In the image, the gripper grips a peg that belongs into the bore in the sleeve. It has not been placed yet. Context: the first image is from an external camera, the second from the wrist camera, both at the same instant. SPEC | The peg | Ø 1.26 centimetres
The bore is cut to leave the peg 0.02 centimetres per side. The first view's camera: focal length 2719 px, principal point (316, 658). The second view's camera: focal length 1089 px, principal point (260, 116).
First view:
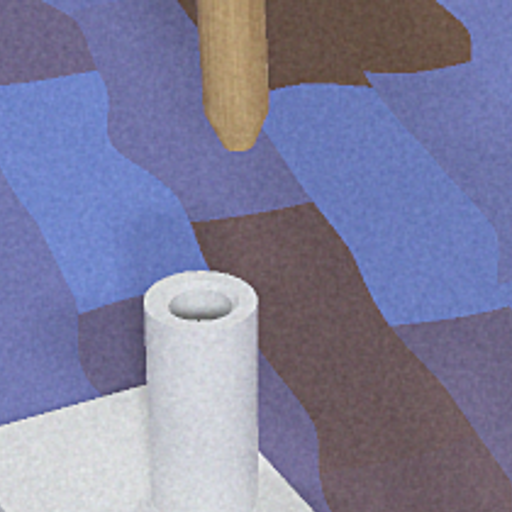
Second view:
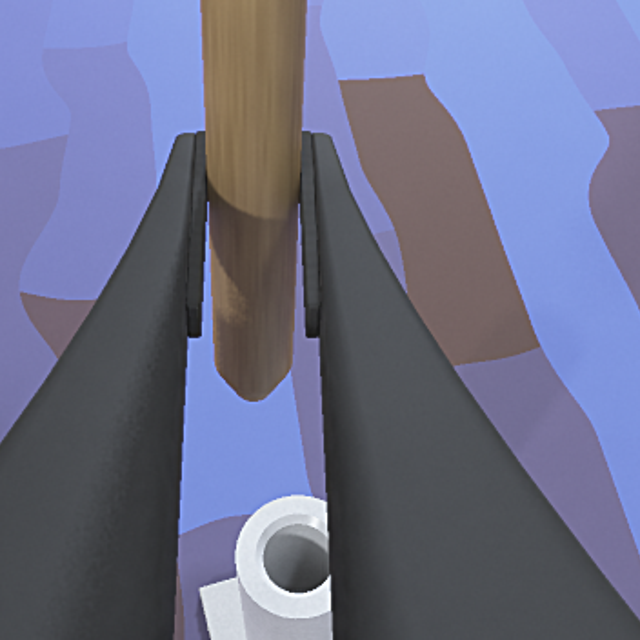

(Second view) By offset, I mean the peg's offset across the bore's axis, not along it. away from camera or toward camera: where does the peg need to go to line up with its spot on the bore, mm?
toward camera, 10.0 mm

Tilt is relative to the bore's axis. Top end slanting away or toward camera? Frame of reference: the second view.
away

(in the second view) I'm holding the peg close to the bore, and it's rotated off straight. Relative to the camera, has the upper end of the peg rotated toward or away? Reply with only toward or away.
away

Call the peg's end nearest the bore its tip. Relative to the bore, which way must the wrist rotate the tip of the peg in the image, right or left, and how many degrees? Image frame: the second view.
Right, 3 degrees

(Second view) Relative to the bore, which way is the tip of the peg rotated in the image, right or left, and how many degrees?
Left, 3 degrees

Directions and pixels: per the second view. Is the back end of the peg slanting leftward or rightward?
It slants rightward.

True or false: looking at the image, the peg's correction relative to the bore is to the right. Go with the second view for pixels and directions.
True
